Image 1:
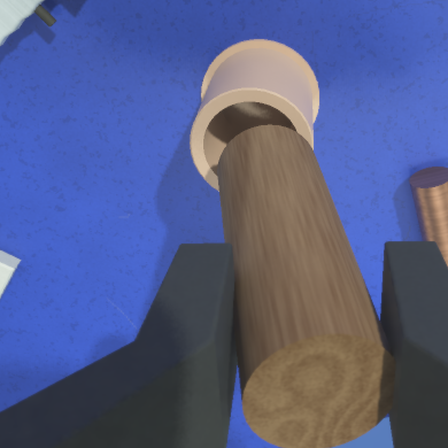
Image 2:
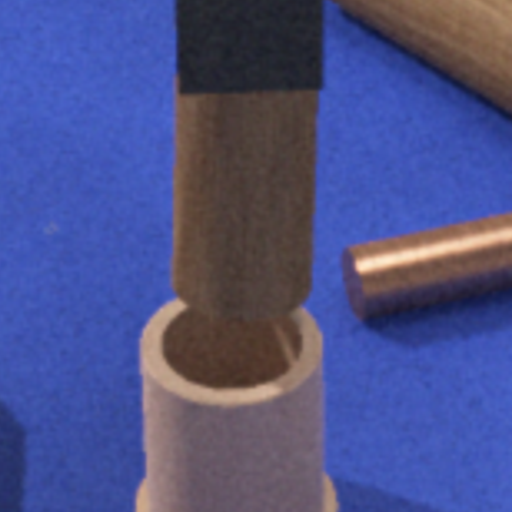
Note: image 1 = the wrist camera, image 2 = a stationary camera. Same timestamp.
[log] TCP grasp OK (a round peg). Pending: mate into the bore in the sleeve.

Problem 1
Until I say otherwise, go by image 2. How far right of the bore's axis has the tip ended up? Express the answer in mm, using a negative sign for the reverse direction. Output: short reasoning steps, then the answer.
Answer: Tip at (242, 284), bore at (231, 342)
Gap along the axis ≈ 8.5 mm
Pushed straight in, it lands at (243, 325)
Its miss has a component of 12.0 px right
Scale that way ≈ 6.2 px/mm
Offset = 12.0 / 6.2 = 1.9 mm
Answer: 1.9

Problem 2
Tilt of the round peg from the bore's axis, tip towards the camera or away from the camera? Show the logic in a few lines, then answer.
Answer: Tip at (242, 284)
30 mm back along its center line: (246, 116)
If it were straight, that would be at (238, 133)
The difference has a component of 19.0 px away from the camera
At about 3.88 px/mm, that's 19.0 / 3.88 = 4.9 mm
Its rear end leans asin(4.9 / 30) = 9° that way, so its tip points towards the camera
Answer: Towards

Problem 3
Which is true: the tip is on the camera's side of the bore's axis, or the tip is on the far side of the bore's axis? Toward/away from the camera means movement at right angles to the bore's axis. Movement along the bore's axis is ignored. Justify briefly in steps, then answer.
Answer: Image 2: tip at (242, 284), bore at (231, 342)
Image 1: tip at (267, 170), bore at (251, 147)
Let g be the gap along the axis, d the offset away from image 2's camera, and s the offset to the right in image 2
s ≈ 1.9 mm
In image 2 it looks 9.1 mm out along the axis: 0.76 g + 0.65 d = 9.1
In image 1 it looks 4.4 mm across the axis (right is positive): 0.98 d + 0.19 s = 4.4
Solving: g = 8.4 mm, d = 4.1 mm
Answer: Far side

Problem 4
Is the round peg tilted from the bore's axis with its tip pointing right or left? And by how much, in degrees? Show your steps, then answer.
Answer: Tip at (242, 284)
30 mm back along its center line: (246, 116)
If it were straight, that would be at (238, 133)
The difference has a component of 8.8 px right
At about 6.36 px/mm, that's 8.8 / 6.36 = 1.4 mm
Its rear end leans asin(1.4 / 30) = 3° that way, so its tip points left
Answer: Left, 3°
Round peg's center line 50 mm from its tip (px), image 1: (302, 313)
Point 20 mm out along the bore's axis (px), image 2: (228, 243)
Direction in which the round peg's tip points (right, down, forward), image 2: [-0.02, 0.94, 0.34]
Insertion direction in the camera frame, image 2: [0.03, 0.87, 0.49]
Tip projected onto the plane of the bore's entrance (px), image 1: (269, 155)

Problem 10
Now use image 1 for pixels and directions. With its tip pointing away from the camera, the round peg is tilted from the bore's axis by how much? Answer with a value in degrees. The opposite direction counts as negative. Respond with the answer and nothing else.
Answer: -1

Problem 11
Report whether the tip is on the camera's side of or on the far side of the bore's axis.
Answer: Far side

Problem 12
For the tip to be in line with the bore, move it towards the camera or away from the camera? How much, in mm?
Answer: Towards, 1.3 mm
